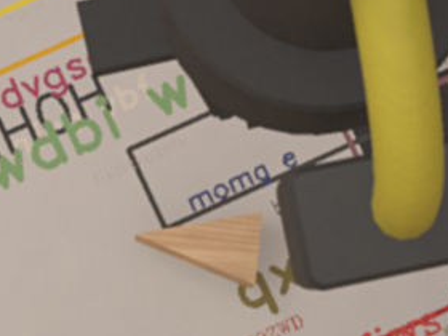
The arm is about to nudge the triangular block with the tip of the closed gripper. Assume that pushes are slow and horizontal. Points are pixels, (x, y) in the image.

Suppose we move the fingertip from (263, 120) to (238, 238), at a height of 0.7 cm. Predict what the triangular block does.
It slides, and turns clockwise by about 30° (seen from above).

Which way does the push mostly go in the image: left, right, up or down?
down
